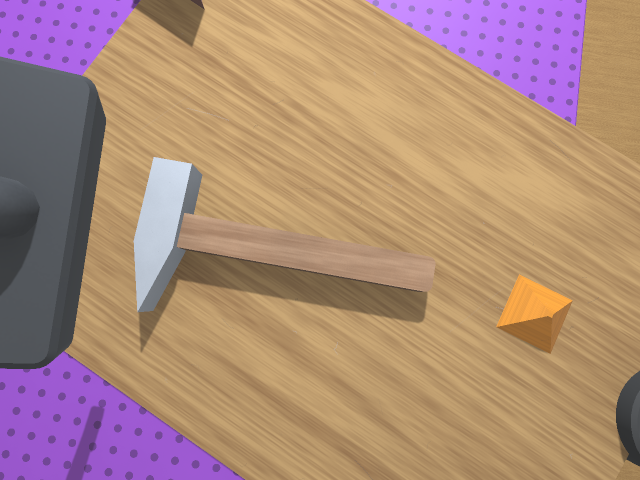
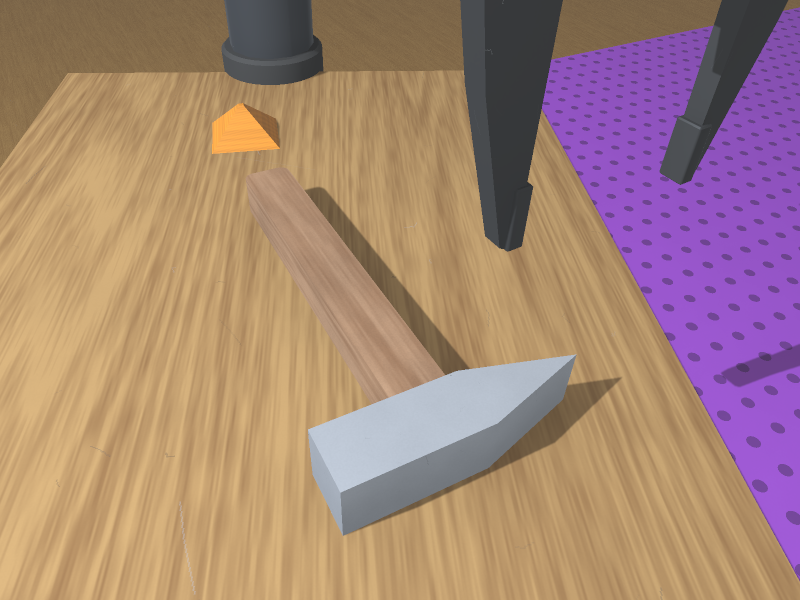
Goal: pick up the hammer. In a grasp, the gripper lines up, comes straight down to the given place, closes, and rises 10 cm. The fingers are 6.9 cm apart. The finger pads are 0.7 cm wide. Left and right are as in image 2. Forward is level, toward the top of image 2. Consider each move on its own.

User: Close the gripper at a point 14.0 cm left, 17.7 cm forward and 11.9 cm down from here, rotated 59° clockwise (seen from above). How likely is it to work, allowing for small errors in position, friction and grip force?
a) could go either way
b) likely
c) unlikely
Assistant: c

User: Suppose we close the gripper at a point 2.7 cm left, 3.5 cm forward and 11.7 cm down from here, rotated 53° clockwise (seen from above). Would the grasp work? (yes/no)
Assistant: no
